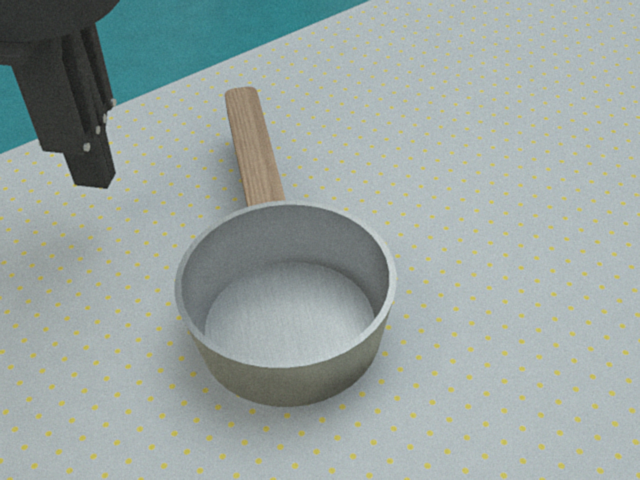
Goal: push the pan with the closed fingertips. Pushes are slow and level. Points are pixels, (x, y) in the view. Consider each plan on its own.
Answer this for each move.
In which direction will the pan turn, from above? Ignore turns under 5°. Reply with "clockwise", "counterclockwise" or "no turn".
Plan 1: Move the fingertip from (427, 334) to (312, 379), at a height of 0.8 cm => clockwise
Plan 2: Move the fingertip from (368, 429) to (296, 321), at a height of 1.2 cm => no turn
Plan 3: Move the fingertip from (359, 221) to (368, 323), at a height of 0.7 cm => clockwise
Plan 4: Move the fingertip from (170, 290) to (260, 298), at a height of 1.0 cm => no turn
